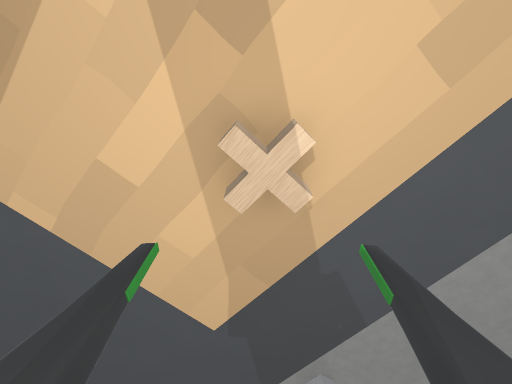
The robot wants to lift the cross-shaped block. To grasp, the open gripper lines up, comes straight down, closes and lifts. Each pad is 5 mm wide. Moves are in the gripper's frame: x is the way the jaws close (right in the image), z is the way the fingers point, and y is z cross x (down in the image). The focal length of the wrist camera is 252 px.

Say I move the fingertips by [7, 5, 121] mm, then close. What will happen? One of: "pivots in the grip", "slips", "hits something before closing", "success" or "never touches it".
success

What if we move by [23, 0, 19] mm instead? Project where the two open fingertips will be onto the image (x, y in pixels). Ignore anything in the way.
[213, 225] and [390, 227]

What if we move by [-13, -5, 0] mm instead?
[128, 236] and [332, 238]
